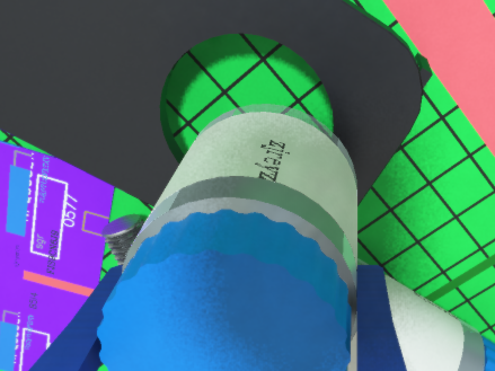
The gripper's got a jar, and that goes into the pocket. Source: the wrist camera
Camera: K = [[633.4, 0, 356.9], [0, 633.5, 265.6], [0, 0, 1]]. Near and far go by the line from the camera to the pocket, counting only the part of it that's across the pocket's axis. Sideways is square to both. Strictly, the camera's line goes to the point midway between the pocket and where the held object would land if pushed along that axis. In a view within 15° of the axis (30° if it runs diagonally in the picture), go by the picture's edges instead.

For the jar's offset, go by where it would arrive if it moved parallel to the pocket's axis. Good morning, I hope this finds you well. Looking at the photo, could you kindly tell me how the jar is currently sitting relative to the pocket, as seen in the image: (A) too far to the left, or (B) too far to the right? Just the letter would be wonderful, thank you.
B
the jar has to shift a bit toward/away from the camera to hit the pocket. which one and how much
toward, 7.2 mm
